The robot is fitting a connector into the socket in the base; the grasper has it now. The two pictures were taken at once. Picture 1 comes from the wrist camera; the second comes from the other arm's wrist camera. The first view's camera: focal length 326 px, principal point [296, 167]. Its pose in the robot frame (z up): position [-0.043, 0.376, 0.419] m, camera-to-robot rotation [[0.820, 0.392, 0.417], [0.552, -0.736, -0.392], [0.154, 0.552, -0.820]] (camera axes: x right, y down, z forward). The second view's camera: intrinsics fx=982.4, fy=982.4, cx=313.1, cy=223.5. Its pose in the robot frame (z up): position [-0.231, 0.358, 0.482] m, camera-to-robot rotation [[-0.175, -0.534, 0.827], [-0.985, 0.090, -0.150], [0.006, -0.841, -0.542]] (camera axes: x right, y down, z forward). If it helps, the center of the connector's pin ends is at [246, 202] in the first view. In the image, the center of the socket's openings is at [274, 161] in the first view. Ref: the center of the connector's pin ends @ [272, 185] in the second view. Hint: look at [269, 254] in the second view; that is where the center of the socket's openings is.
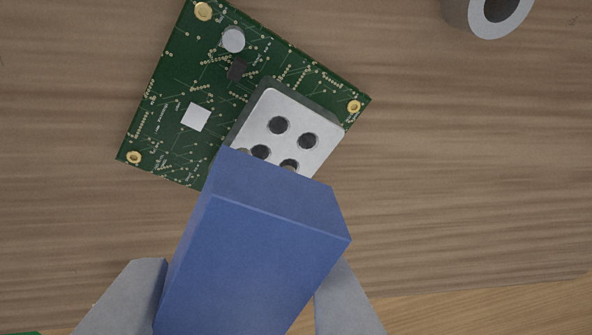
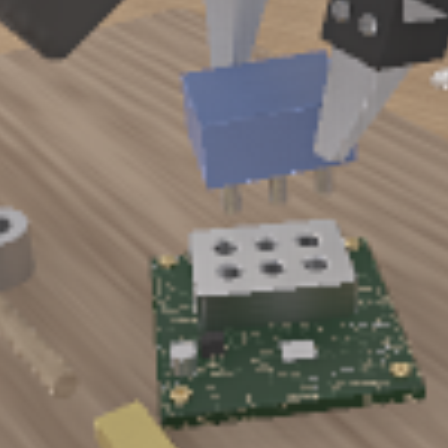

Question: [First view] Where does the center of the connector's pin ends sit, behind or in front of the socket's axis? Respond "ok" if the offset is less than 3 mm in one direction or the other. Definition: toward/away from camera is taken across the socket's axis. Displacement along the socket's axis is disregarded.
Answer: In front
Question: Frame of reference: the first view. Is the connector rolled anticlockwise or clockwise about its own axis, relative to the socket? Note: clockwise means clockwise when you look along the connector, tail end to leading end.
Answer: Anticlockwise
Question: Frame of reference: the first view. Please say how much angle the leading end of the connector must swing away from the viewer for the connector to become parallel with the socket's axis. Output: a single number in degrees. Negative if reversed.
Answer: -5
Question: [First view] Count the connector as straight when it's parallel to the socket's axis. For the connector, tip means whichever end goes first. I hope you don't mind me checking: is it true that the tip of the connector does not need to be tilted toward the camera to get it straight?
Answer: No
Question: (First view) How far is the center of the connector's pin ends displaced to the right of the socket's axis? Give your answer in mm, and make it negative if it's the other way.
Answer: -10.0
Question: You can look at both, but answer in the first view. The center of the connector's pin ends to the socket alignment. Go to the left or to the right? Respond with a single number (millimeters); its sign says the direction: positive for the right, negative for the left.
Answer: 10.0
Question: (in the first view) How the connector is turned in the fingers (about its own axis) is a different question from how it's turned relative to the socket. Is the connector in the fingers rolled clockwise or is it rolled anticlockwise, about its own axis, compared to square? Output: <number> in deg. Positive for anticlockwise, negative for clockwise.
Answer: -27
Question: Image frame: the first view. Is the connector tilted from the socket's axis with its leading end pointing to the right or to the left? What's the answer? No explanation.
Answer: Right
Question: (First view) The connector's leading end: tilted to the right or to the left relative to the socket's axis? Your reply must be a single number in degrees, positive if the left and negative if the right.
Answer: -2
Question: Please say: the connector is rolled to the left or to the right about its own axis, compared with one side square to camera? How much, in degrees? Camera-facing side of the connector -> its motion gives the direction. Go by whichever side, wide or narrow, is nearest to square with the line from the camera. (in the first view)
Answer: 21° right
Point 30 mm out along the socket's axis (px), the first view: [285, 218]
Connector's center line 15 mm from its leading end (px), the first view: [244, 241]
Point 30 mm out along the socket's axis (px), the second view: [267, 162]
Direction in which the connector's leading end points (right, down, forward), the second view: [0.03, 0.78, 0.62]
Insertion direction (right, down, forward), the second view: [-0.01, 0.84, 0.54]
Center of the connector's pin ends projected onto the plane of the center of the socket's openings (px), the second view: [274, 280]
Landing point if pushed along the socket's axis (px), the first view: [243, 144]
